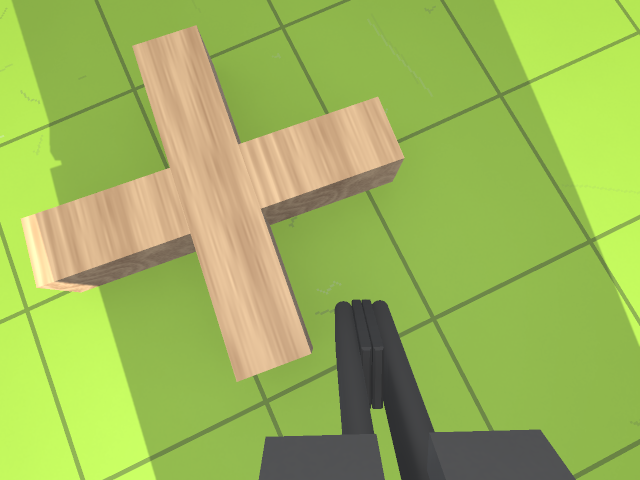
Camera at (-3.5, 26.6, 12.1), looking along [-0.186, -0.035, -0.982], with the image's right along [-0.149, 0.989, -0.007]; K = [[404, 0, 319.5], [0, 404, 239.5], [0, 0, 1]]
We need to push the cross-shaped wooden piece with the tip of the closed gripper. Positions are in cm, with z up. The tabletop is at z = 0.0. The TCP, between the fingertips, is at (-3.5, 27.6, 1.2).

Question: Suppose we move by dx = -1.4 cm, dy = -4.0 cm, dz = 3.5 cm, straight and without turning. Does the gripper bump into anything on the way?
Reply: Yes

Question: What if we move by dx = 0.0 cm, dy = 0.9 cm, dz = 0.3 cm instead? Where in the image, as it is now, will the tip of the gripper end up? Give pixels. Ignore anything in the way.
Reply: (397, 330)
